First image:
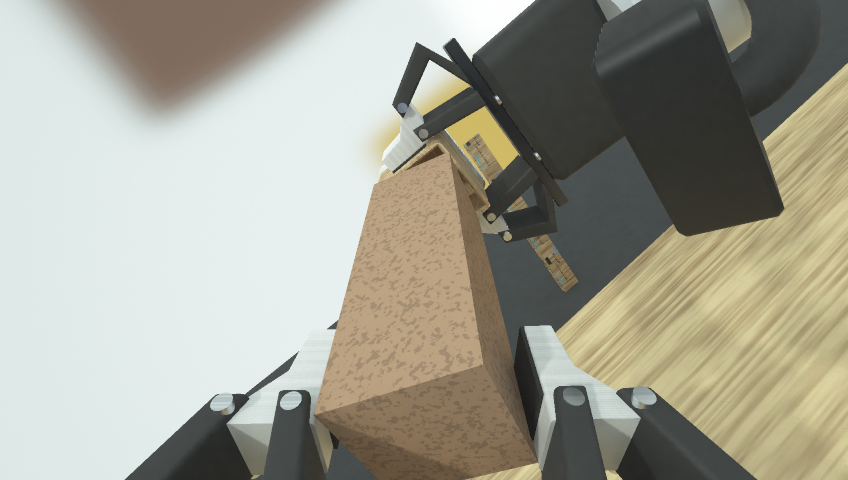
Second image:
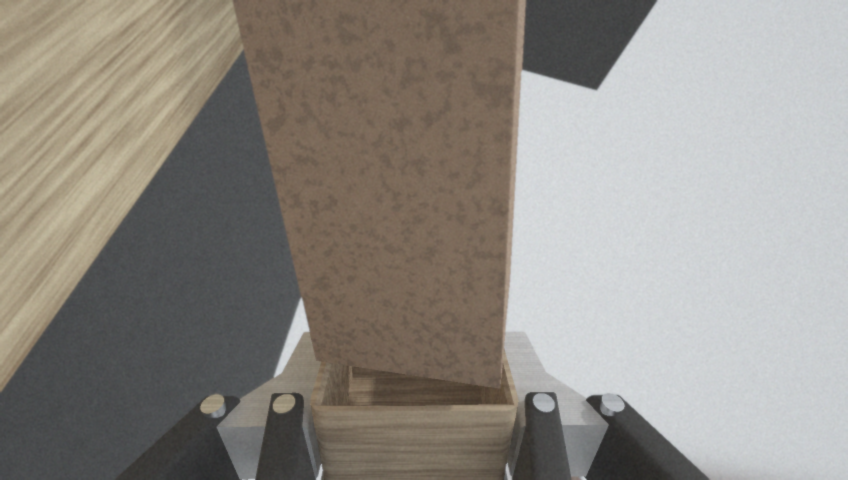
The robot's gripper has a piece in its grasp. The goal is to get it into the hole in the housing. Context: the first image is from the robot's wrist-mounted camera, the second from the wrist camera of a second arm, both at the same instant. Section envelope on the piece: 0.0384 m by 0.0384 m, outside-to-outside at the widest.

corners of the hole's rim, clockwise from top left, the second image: [349, 291], [481, 291], [508, 401], [320, 402]
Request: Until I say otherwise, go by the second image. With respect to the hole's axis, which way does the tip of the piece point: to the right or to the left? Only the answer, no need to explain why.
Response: right
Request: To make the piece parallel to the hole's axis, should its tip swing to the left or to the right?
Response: left
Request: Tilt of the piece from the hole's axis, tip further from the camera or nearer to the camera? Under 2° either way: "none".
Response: none
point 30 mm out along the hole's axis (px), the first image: [431, 227]
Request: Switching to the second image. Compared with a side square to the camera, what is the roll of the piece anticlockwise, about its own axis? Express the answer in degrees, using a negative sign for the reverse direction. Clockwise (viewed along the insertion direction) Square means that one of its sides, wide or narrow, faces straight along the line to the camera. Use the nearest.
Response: -16
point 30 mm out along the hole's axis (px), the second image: [415, 229]
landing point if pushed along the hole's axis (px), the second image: [425, 335]
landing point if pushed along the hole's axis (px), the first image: [427, 197]
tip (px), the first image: [427, 202]
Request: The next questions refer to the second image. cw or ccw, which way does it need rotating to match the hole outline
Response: ccw
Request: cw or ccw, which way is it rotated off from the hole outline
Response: cw
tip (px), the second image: [425, 315]
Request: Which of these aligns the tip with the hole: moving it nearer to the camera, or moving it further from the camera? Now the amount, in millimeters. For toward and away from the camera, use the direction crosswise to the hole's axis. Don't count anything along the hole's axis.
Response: 0.4 mm nearer
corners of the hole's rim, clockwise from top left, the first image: [377, 195], [437, 146], [485, 205], [426, 247]
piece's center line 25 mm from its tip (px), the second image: [419, 221]
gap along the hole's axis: 6.5 mm
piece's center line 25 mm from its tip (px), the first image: [428, 228]
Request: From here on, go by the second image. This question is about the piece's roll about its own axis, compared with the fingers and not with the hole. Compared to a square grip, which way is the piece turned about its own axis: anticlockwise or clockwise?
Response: anticlockwise
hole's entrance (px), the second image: [415, 336]
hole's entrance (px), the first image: [431, 200]
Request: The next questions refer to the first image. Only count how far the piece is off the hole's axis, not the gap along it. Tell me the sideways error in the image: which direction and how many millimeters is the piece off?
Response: Left, 1.9 mm
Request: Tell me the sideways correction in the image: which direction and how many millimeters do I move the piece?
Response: Right, 1.9 mm
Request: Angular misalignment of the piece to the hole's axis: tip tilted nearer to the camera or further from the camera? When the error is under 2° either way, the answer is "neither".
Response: nearer
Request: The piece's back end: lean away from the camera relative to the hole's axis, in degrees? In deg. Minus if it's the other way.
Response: +4
